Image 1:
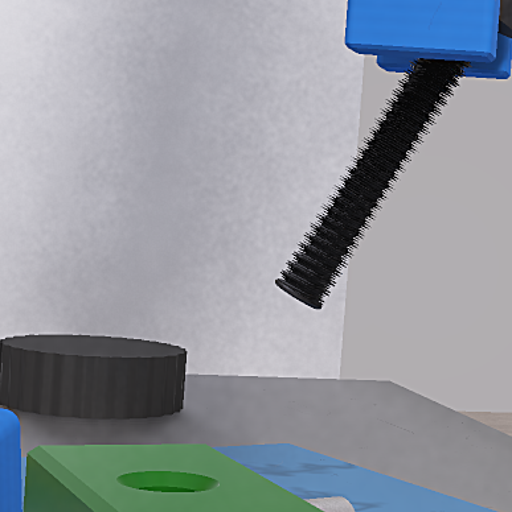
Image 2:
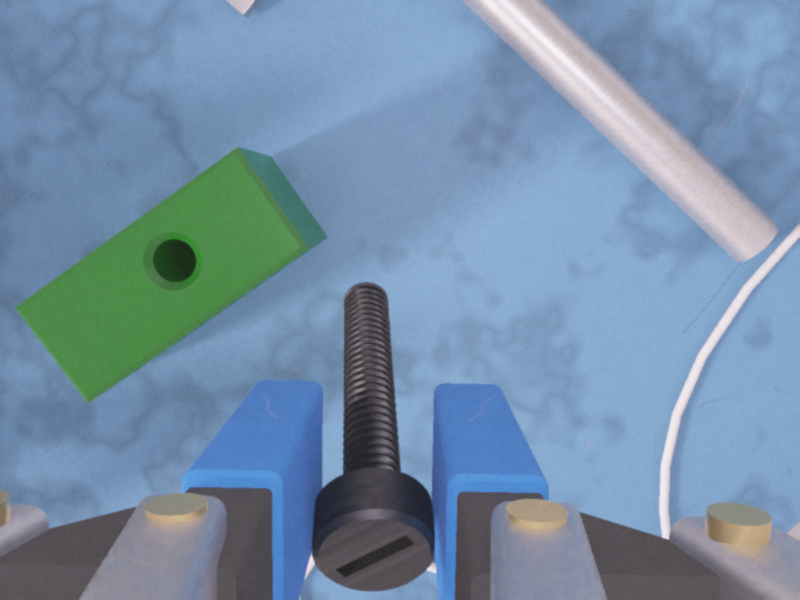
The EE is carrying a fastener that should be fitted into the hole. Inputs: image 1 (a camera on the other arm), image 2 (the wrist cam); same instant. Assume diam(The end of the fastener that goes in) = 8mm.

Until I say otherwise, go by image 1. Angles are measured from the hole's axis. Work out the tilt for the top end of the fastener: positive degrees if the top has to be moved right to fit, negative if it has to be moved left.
-27°
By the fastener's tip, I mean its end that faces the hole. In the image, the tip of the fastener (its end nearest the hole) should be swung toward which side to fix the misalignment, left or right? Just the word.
right
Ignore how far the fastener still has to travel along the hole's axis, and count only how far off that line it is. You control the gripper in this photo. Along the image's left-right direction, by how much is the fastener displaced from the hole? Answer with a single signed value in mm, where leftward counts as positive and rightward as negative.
-14.5 mm
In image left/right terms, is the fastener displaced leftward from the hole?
No
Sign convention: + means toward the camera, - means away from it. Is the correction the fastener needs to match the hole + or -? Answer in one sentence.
The correction is +.
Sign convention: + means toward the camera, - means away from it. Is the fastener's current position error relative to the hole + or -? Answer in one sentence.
The error is -.
